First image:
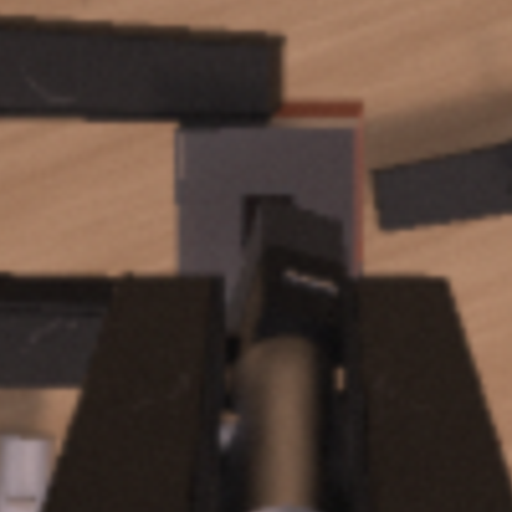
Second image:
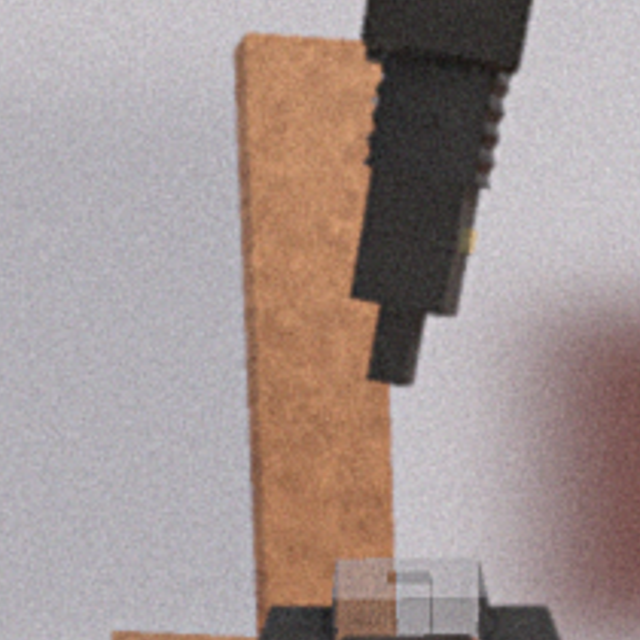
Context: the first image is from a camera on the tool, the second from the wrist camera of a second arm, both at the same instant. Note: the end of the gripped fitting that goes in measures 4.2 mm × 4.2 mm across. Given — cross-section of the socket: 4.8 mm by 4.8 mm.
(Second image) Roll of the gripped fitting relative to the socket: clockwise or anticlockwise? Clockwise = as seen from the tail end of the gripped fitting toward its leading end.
clockwise

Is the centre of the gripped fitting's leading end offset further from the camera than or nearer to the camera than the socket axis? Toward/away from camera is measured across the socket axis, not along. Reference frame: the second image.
further

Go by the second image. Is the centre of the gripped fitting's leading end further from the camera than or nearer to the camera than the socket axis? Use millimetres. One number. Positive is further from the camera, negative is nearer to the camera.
2.1

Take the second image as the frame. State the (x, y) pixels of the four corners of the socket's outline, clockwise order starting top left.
(387, 571), (429, 571), (431, 582), (387, 583)

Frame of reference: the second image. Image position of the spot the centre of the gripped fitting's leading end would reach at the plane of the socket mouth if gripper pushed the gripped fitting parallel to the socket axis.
(390, 572)

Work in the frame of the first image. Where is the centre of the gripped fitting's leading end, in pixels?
(283, 235)

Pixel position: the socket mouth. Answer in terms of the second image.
(408, 577)

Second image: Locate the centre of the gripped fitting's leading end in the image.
(389, 383)

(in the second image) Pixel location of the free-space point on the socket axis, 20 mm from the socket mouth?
(408, 395)

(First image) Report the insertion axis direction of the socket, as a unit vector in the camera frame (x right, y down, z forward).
[0.04, -0.18, 0.98]

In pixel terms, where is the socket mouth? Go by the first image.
(268, 221)

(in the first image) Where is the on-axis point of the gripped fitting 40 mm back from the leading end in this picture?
(281, 440)

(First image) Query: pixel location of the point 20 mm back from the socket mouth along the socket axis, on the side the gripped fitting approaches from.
(257, 258)

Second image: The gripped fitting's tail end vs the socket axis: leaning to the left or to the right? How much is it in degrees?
right, 11°

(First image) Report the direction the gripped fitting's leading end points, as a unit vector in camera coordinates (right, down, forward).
[0.01, -0.36, 0.93]

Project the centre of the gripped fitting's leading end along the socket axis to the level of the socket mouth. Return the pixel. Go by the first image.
(292, 199)

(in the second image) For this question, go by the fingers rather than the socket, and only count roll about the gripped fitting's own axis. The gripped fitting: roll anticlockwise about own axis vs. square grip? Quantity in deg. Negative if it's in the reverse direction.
-16

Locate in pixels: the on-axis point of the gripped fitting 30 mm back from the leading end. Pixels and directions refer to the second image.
(442, 91)

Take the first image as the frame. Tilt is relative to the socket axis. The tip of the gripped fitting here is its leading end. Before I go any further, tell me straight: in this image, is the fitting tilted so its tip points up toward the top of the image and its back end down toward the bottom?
Yes

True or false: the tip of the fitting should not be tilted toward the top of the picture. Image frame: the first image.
True
